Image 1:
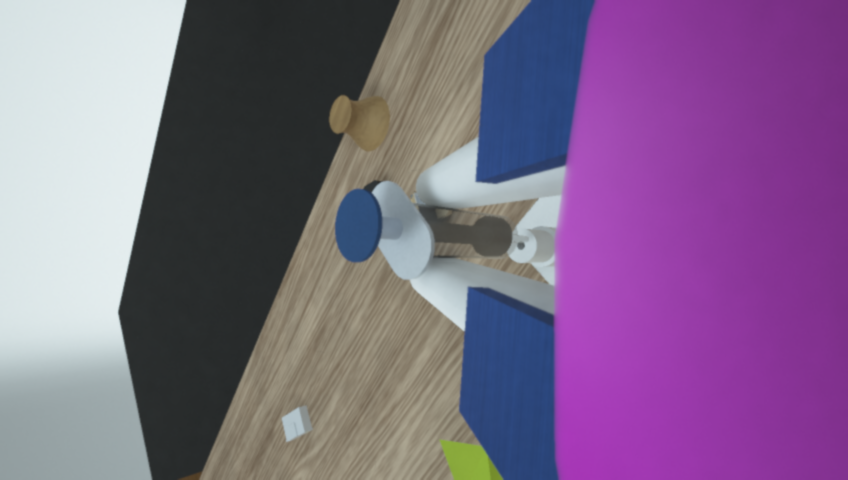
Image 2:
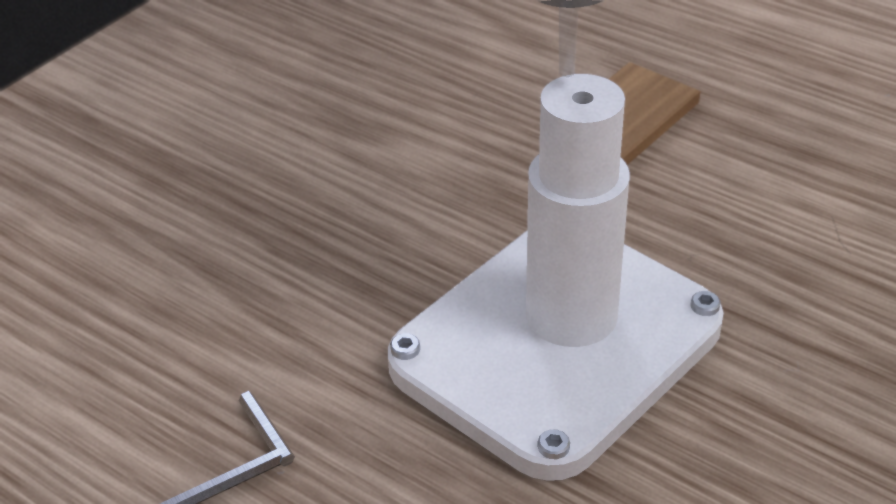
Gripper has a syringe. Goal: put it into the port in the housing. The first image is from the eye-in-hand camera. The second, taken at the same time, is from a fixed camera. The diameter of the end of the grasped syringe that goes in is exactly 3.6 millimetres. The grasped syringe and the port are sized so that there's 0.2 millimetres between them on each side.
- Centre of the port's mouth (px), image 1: [520, 245]
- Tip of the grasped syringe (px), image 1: [526, 239]
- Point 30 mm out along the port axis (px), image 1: [480, 243]
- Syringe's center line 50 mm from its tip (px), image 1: [448, 233]
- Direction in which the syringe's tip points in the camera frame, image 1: [0.71, 0.04, 0.70]
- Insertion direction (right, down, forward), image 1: [0.70, 0.03, 0.72]
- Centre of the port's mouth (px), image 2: [582, 97]
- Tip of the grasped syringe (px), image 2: [566, 72]
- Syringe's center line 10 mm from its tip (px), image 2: [568, 27]
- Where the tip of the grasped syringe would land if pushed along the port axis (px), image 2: [566, 85]
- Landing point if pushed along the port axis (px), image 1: [529, 239]
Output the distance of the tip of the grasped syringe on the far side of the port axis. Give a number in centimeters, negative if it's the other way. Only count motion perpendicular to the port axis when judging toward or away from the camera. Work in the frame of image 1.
-0.40
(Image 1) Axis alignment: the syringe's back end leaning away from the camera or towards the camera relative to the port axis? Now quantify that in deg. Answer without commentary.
Away, 2°
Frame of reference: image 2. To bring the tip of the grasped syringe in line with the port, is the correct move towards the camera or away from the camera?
Towards
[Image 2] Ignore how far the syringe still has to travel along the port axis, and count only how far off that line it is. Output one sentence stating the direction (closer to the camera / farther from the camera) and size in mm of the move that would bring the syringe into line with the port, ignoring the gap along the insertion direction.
Move it 3.8 mm closer to the camera.
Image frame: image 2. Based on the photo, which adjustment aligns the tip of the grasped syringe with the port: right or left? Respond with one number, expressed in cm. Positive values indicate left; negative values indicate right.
-0.31
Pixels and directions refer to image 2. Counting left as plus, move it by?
-3.1 mm
